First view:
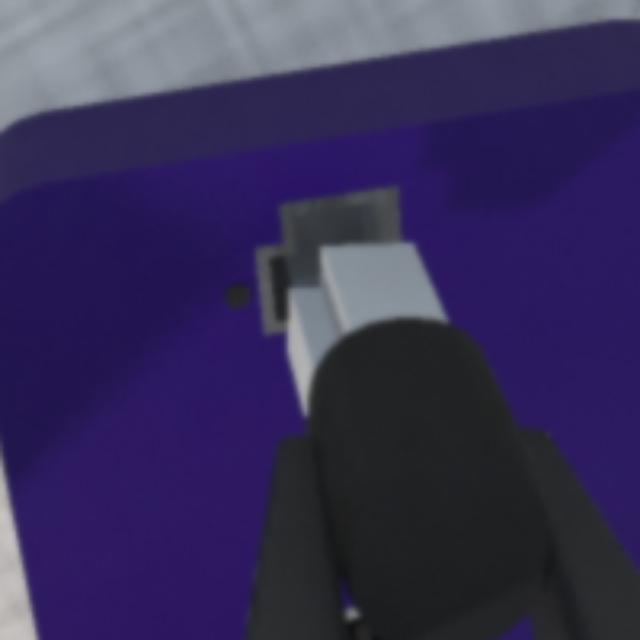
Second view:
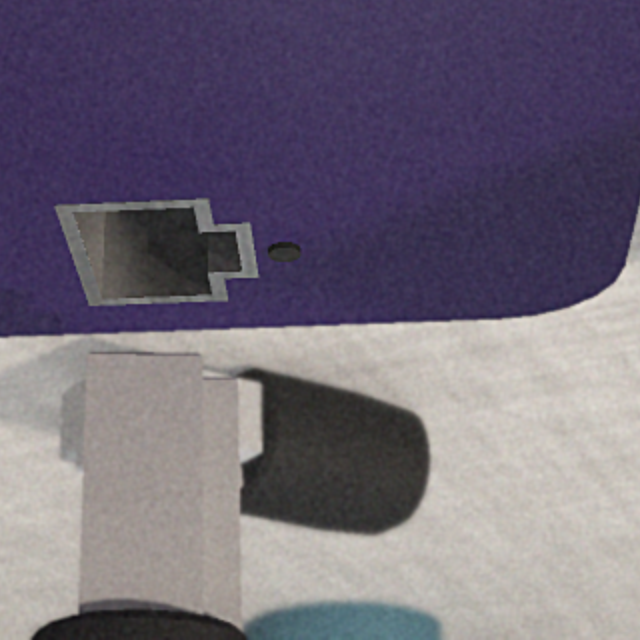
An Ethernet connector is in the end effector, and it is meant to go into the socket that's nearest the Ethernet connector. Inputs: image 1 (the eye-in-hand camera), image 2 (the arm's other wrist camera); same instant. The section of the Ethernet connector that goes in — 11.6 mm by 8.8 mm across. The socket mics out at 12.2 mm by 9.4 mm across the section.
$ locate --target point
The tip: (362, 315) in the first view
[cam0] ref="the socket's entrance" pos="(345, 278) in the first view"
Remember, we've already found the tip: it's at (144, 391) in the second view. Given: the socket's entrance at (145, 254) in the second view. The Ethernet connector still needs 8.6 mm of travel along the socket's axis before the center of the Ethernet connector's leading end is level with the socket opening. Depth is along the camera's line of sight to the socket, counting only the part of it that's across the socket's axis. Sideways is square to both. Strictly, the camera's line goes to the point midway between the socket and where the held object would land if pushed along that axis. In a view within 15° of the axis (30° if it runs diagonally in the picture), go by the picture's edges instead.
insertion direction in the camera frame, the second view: [0.01, -0.84, 0.54]
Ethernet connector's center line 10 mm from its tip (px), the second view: (141, 556)
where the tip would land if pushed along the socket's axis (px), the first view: (344, 269)

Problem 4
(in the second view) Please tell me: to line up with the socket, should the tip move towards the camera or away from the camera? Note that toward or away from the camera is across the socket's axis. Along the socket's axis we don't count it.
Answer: towards

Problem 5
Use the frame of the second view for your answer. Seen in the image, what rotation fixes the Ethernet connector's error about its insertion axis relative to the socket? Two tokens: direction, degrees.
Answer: anticlockwise 7

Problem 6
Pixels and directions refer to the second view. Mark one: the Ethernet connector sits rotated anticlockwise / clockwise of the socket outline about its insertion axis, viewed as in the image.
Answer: clockwise
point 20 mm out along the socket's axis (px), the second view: (139, 577)
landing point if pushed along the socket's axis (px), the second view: (146, 260)
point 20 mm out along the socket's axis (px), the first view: (388, 393)

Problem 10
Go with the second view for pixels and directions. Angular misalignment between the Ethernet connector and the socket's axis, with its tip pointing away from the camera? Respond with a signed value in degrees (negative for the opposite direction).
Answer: 1

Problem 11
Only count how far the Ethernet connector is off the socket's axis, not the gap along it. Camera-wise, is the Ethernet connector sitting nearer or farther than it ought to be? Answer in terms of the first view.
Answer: nearer
